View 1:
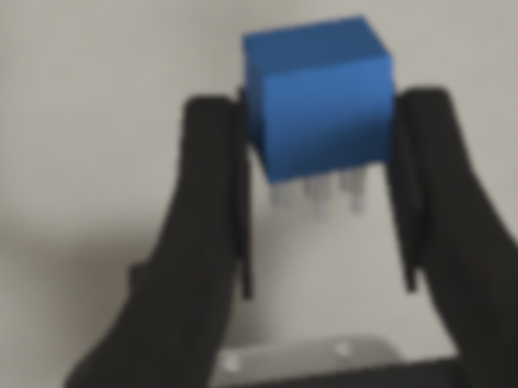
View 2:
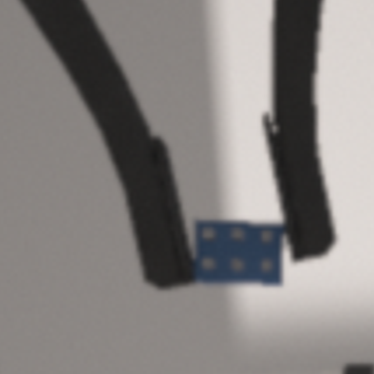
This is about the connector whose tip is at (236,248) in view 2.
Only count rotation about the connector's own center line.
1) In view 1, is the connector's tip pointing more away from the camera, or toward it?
away
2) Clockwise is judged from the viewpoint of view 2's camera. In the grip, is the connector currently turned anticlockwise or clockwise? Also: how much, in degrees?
13° clockwise
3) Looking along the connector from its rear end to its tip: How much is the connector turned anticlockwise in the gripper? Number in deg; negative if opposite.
13
